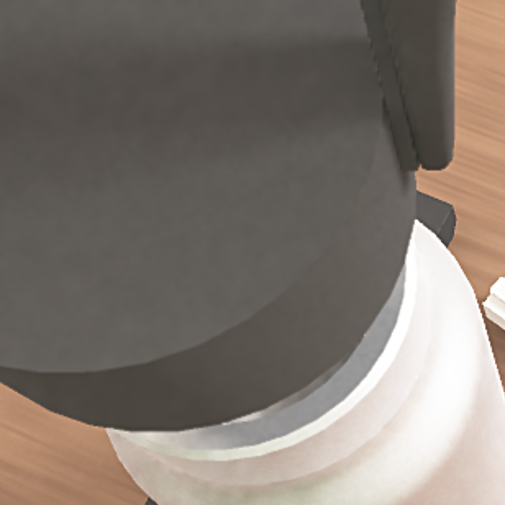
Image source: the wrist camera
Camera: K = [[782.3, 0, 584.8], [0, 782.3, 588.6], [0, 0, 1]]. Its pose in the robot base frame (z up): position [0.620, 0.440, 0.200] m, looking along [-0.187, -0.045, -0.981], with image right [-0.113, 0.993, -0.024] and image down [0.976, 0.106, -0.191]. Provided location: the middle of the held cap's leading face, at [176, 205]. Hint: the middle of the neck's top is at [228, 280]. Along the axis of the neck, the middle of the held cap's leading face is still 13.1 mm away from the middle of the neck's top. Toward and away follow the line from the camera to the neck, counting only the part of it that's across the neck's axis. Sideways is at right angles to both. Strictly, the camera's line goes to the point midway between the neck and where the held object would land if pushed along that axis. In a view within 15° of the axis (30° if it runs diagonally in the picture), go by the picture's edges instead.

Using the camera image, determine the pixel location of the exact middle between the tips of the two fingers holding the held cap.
[146, 155]
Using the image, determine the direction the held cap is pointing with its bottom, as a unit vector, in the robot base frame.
[-0.02, -0.03, -1.00]
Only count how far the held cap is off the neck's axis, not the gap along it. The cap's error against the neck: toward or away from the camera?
Away
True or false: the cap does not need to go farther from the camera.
True
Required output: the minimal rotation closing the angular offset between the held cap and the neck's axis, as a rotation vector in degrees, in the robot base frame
[1, -1, 0]
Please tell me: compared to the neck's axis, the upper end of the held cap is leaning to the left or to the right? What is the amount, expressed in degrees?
0°
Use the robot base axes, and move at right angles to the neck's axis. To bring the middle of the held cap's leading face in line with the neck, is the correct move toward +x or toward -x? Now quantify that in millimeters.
1 mm +x
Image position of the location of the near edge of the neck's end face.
[332, 409]
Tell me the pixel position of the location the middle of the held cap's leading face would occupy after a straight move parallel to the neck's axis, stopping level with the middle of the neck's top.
[230, 272]
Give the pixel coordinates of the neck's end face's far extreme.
[131, 160]
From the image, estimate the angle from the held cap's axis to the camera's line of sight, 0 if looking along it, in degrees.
43
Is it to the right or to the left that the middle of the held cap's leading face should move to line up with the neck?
left
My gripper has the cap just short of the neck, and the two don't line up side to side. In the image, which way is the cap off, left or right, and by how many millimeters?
Right, 1 mm
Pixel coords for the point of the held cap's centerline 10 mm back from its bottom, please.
[126, 141]
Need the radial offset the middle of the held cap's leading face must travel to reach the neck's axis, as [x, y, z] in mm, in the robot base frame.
[1.2, -0.1, 0.0]
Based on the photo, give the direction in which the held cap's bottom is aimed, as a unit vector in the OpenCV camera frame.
[0.00, 0.17, 0.99]
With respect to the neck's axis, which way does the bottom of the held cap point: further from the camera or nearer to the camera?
further
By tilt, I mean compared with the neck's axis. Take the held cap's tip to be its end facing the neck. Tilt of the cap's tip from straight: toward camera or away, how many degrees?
Away, 2°
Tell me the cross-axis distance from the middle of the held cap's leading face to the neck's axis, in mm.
1
